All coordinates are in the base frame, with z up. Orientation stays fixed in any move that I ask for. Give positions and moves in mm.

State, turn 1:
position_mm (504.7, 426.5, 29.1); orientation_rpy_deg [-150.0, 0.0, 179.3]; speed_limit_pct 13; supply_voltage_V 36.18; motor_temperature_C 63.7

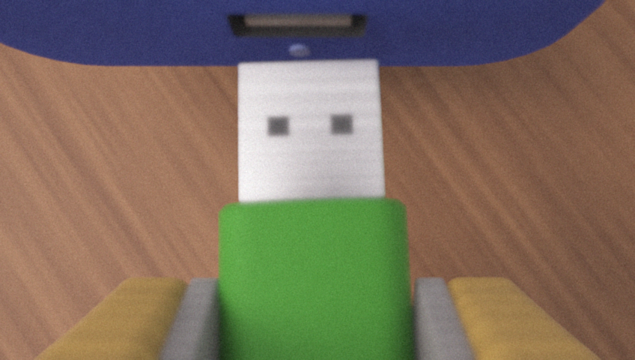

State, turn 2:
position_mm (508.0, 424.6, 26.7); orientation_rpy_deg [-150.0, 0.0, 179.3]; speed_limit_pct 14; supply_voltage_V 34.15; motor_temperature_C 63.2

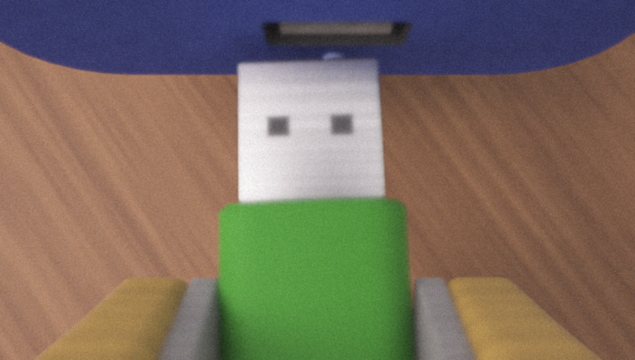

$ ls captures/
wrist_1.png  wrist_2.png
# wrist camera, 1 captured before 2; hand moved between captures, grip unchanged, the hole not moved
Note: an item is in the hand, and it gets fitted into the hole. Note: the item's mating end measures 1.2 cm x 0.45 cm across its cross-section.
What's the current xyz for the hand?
(508.0, 424.6, 26.7)
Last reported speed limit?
14%
